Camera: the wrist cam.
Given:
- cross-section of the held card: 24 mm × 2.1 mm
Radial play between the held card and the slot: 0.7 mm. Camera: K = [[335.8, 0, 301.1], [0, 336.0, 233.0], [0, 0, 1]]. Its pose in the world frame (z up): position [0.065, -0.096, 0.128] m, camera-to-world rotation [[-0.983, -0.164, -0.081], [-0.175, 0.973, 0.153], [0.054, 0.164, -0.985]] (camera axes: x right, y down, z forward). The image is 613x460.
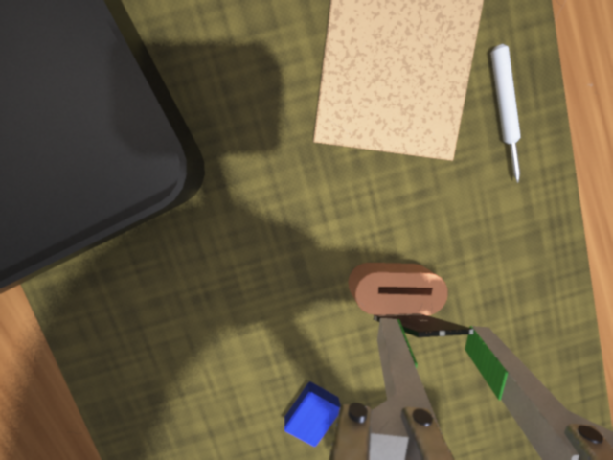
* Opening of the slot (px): [405, 290]
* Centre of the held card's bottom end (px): [397, 316]
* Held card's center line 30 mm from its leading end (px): [443, 331]
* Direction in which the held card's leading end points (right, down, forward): [-0.29, 0.05, 0.96]
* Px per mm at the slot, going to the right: 2.1
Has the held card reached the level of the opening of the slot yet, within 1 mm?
No
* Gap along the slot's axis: 6 mm
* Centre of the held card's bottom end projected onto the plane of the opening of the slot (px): [392, 310]
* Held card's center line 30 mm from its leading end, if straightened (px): [424, 350]
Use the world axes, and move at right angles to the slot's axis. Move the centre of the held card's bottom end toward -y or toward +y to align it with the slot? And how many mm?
-y, 11 mm
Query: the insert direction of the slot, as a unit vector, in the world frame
[0.00, 0.00, -1.00]
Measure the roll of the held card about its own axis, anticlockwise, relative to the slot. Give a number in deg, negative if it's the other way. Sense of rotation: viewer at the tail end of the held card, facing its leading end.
-1
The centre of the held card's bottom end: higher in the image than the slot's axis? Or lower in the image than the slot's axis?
Lower
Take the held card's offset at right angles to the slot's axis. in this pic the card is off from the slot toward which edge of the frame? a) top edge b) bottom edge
b
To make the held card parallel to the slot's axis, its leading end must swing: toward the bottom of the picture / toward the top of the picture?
Up
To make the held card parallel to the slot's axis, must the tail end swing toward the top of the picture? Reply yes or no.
No
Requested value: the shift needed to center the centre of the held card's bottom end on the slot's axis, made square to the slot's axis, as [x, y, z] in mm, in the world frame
[-3.9, -10.5, 0.0]
